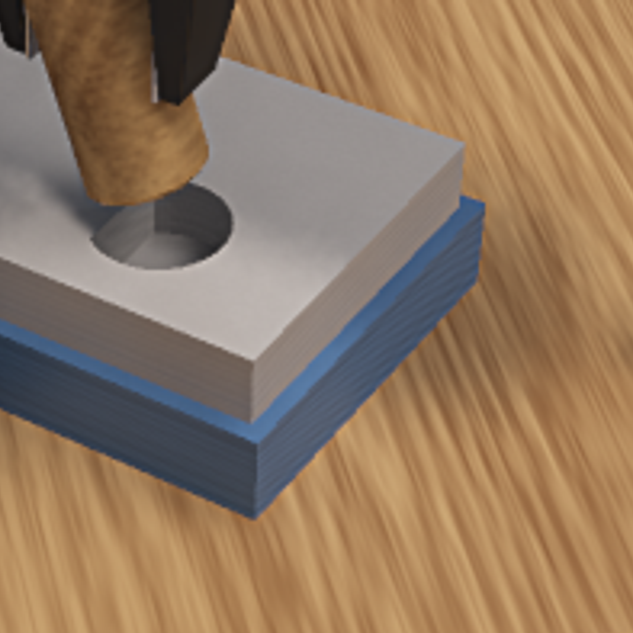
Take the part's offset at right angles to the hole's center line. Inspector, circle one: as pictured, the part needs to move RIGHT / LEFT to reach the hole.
Right

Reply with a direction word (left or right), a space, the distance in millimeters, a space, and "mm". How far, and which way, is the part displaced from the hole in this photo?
left 1.7 mm

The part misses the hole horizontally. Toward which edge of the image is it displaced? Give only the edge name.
left

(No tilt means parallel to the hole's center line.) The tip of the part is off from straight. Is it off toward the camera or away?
toward

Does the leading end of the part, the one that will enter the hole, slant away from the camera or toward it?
toward

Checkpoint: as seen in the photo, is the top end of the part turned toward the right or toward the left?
left

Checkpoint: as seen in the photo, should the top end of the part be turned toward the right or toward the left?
right

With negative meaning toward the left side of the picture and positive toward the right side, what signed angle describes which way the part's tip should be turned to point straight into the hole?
-16°
